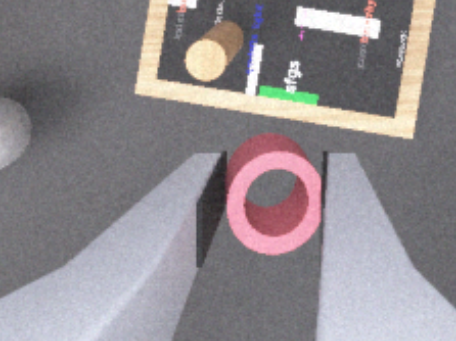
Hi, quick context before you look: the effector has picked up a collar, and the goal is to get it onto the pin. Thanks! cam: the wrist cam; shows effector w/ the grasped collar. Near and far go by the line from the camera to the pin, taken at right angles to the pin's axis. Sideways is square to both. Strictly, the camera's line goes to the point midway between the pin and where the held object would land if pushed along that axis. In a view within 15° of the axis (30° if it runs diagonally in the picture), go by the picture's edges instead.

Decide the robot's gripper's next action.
Tilt the collar's tail end 6° left and 12° away from the camera, pivoting on its leading end. Move the collar 27.6 mm left and 2.6 mm toward the camera. Then guide it straight on.
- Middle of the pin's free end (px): (205, 60)
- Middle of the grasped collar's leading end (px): (268, 177)
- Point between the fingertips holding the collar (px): (275, 177)
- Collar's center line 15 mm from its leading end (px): (274, 197)
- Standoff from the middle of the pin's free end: 44.6 mm
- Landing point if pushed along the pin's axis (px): (285, 114)
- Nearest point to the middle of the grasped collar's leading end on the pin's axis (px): (163, 106)
